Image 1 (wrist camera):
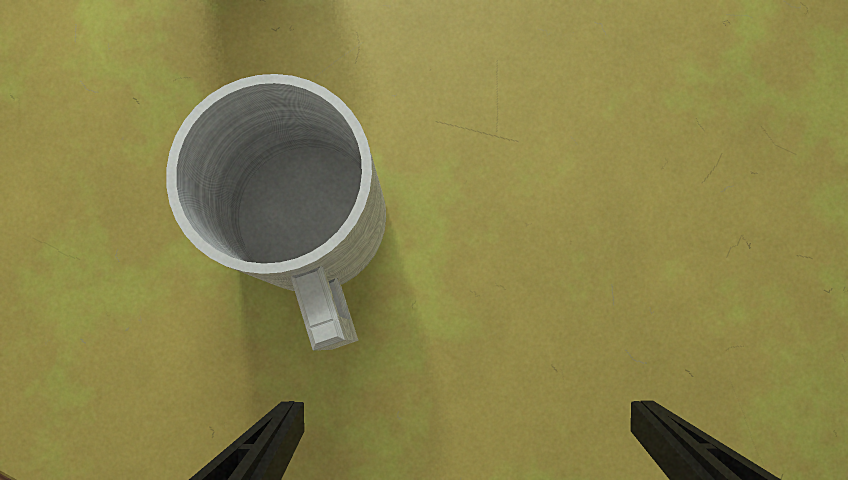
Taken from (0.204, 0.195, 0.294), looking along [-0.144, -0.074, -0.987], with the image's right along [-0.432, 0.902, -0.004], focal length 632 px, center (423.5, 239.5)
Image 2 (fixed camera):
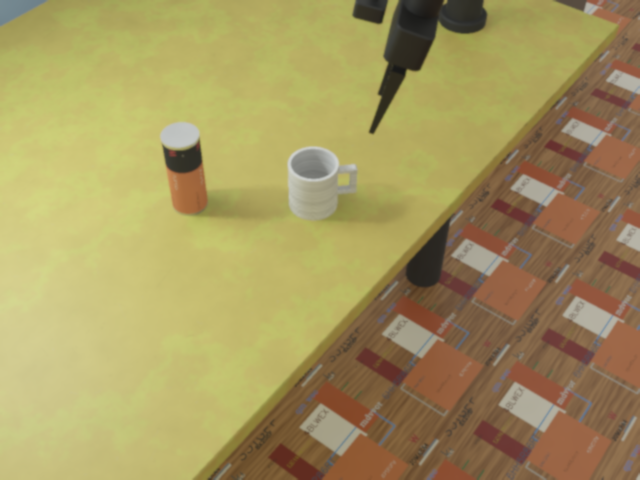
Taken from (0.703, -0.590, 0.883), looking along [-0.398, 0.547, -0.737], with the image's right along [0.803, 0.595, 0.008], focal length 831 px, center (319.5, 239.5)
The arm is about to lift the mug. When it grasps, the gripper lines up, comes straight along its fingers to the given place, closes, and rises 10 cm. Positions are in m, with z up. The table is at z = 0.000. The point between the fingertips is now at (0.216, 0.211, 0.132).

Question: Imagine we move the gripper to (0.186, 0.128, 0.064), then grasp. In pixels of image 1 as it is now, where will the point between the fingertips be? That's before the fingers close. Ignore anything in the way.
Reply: (287, 220)

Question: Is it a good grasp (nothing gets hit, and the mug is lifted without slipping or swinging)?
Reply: Yes.
